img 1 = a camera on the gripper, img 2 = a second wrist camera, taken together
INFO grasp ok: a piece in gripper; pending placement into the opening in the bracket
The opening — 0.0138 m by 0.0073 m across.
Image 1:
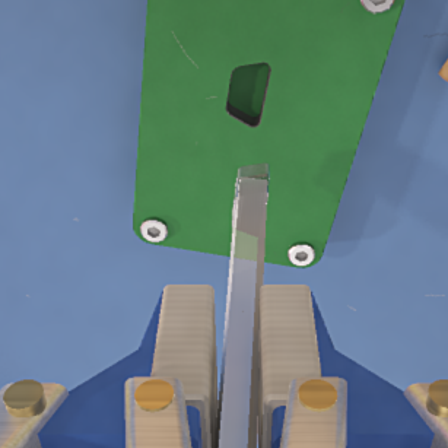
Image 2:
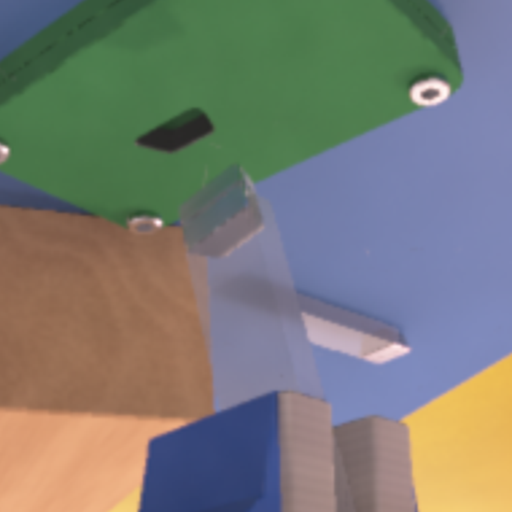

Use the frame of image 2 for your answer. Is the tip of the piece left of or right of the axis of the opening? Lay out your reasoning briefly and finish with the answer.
Tip at (219, 191), opening at (178, 133)
Gap along the axis ≈ 16.9 mm
Pushed straight in, it lands at (214, 98)
Its miss has a component of 37.3 px right
Scale that way ≈ 6.37 px/mm
Offset = 37.3 / 6.37 = 5.9 mm
Answer: Right

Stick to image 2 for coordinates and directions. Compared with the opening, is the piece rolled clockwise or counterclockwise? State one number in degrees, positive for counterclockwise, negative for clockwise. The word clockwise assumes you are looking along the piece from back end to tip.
3

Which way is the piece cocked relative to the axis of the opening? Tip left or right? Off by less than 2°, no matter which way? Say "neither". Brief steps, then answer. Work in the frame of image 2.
Tip at (219, 191)
30 mm back along its center line: (262, 369)
If it were straight, that would be at (230, 387)
The difference has a component of 31.8 px right
At about 7.67 px/mm, that's 31.8 / 7.67 = 4.1 mm
Its back end leans asin(4.1 / 30) = 8° that way, so its tip points left
Answer: Left

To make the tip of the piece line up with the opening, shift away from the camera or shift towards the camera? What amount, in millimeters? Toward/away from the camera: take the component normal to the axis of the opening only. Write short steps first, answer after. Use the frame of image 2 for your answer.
Image 2: tip at (219, 191), opening at (178, 133)
Image 1: tip at (250, 183), opening at (247, 94)
Let g be the gap along the axis, d the offset away from image 2's camera, and s the offset to the right in image 2
s ≈ 5.9 mm
In image 2 it looks 8.6 mm out along the axis: 0.83 g + 0.56 d - 0.01 s = 8.6
In image 1 it looks 16.6 mm out along the axis: 0.4 g - 0.65 d + 0.64 s = 16.6
Solving: g = 16.8 mm, d = -9.4 mm
Answer: Away, 9.4 mm

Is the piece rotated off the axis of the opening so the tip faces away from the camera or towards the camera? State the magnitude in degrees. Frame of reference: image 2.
Away, 9°

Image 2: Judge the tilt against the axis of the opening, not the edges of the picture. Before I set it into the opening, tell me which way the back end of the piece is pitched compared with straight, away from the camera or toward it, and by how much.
Toward the camera by 9°
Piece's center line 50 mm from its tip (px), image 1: (236, 417)
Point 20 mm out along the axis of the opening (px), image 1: (242, 140)
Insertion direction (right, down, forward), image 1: [0.05, -0.66, 0.75]
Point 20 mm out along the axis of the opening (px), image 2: (182, 242)
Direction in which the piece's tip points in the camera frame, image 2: [-0.23, -0.86, 0.45]
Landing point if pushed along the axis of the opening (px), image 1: (253, 142)
